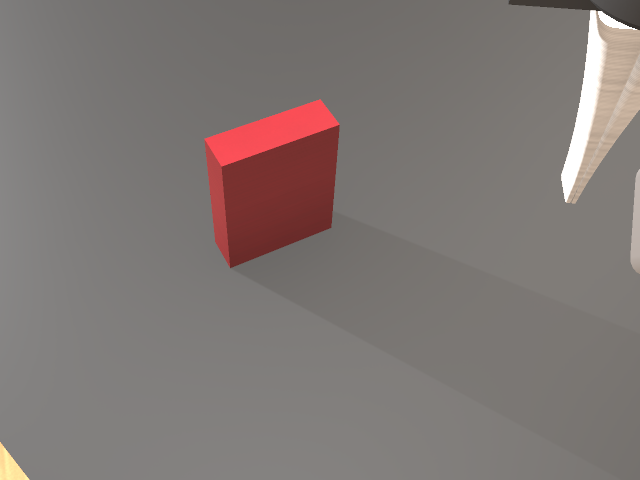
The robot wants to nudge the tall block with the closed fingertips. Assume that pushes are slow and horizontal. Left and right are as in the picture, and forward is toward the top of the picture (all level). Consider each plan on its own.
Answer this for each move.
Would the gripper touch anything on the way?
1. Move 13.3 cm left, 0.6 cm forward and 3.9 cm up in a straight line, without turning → Yes
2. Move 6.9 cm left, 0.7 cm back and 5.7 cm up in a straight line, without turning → No
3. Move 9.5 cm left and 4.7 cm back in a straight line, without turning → No
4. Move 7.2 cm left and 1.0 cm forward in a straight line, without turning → No
